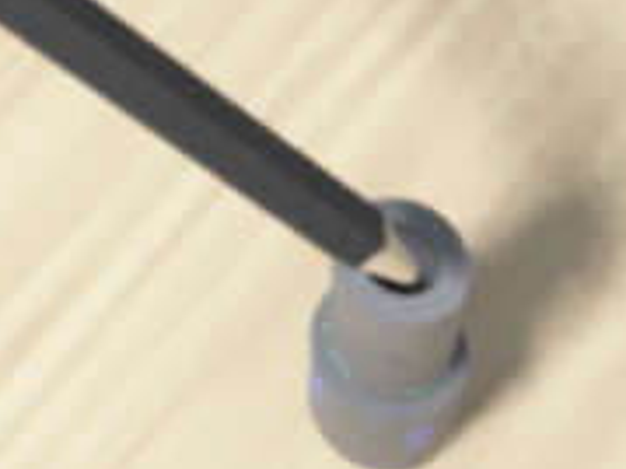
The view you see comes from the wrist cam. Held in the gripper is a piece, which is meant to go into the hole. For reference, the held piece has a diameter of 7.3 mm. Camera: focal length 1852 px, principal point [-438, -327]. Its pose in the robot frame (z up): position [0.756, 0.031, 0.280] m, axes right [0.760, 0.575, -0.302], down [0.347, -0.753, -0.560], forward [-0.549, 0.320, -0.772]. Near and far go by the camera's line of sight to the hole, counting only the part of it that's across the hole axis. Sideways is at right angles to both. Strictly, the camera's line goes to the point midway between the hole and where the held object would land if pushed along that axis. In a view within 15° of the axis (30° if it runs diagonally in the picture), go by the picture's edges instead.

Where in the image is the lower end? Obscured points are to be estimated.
[424, 283]

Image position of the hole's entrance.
[400, 259]

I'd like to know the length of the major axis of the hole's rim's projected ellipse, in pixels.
84

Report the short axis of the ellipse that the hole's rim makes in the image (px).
70

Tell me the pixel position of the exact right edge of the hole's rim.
[441, 270]

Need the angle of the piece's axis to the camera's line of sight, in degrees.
36

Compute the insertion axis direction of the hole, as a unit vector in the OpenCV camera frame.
[0.30, 0.56, 0.77]

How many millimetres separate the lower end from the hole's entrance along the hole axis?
11.2 mm

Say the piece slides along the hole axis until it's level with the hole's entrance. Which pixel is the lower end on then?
[418, 315]

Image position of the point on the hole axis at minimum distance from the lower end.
[405, 225]

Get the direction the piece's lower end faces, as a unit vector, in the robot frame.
[0.52, 0.16, -0.84]

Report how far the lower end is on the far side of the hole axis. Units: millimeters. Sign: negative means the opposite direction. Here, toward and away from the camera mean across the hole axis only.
-5.5

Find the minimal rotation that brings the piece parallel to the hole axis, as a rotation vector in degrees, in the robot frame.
[-10, 32, 0]

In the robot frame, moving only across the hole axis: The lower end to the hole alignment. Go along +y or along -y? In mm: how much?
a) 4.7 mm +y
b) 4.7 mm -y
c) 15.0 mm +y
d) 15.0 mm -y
a

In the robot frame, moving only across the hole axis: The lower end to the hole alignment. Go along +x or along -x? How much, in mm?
3.9 mm -x

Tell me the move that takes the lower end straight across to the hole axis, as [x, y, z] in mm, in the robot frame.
[-3.9, 4.7, 0.0]

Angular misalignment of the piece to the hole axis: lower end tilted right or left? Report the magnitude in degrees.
33° right

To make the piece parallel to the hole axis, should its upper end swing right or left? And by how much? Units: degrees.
33° right
